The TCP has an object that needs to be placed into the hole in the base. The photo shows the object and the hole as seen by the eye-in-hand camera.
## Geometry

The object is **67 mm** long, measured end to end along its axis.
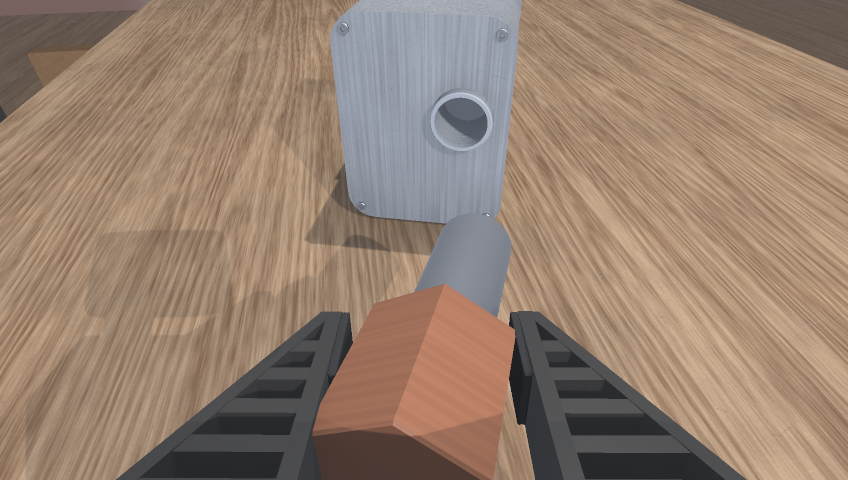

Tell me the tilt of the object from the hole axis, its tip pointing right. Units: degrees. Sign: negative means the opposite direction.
6

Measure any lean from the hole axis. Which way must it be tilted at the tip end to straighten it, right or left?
left

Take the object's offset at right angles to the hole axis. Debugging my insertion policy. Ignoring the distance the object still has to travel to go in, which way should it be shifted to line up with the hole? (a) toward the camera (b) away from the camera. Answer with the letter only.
a

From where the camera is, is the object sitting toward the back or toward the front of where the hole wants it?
back

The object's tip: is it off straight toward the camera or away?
Away, by 5°.
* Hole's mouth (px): (460, 123)
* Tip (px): (474, 245)
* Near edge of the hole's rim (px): (465, 98)
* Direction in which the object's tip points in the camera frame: [0.26, -0.53, 0.81]
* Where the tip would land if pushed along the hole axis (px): (490, 133)
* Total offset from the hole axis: 11.4 mm
